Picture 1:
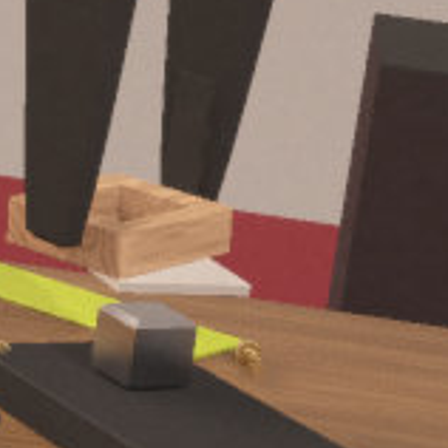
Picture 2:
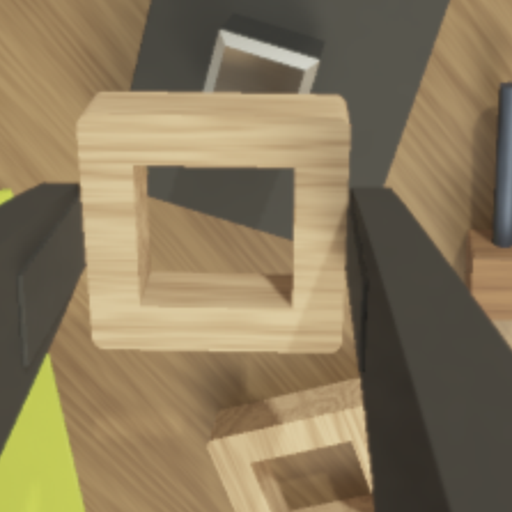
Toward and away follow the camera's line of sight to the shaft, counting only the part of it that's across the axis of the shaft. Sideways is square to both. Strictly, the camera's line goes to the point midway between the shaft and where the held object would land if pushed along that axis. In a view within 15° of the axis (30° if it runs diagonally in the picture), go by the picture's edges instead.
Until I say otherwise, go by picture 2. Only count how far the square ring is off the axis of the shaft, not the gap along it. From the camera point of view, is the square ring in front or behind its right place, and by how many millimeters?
Behind, 18 mm
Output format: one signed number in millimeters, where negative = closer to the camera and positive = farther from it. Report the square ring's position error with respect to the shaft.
18
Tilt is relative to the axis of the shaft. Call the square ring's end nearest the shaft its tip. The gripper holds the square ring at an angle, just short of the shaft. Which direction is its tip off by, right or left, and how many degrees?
Left, 5 degrees
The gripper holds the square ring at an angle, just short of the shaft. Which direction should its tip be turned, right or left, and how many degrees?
Right, 5 degrees
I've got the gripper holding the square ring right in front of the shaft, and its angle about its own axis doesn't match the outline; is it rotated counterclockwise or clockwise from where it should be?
It's rotated 15° counterclockwise from where it should be.
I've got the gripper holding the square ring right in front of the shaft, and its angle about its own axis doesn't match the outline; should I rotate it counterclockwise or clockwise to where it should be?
Rotate it 15° clockwise.
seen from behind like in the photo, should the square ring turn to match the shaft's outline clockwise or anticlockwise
clockwise
